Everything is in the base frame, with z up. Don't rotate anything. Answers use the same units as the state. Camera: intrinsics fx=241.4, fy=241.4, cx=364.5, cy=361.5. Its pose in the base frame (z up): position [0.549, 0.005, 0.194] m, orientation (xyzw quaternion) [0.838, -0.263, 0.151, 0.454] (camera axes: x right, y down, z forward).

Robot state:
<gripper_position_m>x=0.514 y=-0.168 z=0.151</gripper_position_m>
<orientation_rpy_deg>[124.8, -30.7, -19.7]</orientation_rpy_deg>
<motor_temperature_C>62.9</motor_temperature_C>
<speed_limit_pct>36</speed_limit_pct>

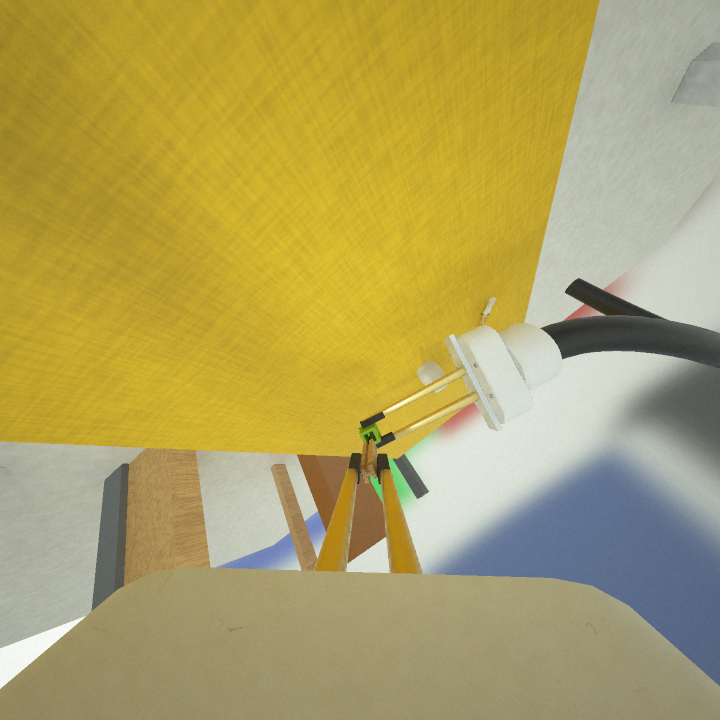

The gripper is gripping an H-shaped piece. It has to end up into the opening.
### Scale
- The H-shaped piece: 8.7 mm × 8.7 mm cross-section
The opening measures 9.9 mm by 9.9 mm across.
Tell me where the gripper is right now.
x=0.514 y=-0.168 z=0.151

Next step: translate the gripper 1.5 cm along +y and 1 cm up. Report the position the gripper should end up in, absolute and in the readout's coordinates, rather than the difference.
x=0.514 y=-0.153 z=0.161
